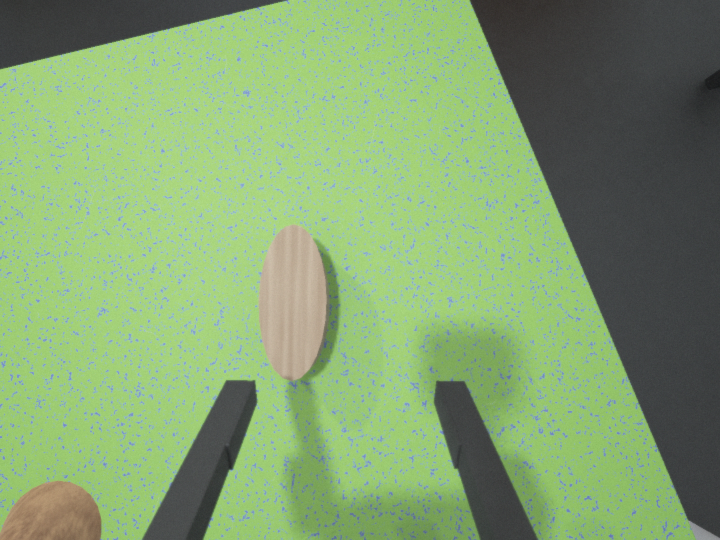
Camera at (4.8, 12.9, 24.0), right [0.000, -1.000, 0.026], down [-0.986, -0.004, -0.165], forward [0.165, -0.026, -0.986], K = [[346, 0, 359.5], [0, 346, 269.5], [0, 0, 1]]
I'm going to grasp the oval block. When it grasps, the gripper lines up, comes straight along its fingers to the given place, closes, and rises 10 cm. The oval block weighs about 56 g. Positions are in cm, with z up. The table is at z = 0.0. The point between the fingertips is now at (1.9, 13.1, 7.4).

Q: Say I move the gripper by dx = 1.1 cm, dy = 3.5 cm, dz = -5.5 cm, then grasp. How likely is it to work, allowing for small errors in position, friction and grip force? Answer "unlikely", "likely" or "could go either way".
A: likely

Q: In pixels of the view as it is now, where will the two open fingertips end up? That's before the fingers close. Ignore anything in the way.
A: (224, 356) and (357, 357)
